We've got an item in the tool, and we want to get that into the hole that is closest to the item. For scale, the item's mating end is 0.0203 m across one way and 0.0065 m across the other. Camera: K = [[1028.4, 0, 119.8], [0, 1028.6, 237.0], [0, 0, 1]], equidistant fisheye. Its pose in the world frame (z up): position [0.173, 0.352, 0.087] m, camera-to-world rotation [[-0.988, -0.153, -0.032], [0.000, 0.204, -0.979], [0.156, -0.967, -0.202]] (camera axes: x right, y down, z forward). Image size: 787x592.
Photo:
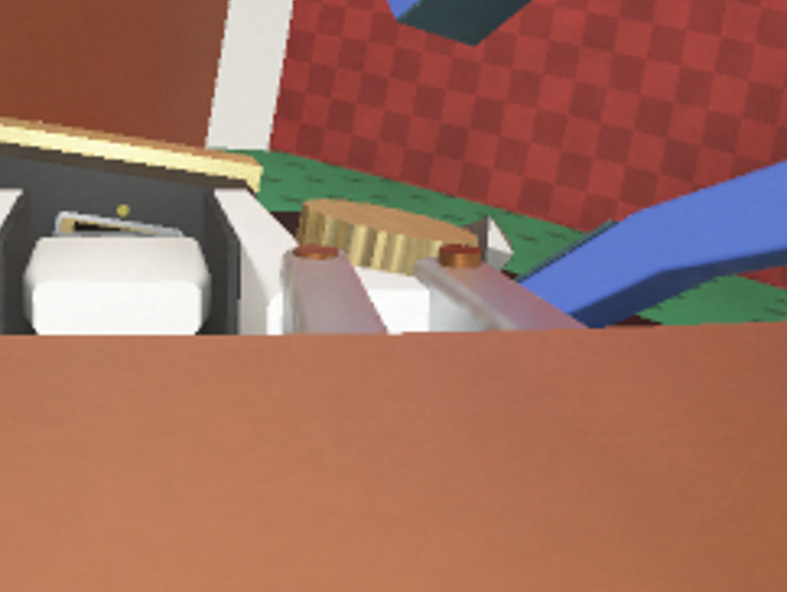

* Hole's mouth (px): [117, 244]
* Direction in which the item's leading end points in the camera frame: [0.00, -0.21, 0.98]
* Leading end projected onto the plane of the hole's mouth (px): [117, 244]
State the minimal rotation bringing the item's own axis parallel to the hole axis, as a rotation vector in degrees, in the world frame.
[0, 0, 0]
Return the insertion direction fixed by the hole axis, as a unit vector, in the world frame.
[0.00, -1.00, 0.00]
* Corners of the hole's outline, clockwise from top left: [62, 216], [178, 234], [172, 271], [56, 254]
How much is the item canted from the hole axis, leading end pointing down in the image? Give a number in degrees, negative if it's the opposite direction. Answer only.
0
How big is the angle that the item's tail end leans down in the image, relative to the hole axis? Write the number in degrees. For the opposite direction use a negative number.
0
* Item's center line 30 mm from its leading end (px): [116, 296]
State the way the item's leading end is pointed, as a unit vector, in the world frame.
[0.00, -1.00, 0.00]
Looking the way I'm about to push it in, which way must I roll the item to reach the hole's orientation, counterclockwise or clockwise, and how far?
Clockwise, 9°.
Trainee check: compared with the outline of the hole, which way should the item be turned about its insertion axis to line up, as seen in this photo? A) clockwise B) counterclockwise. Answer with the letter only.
A
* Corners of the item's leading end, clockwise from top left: [57, 231], [177, 231], [177, 269], [58, 269]
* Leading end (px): [117, 250]
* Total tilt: 0°
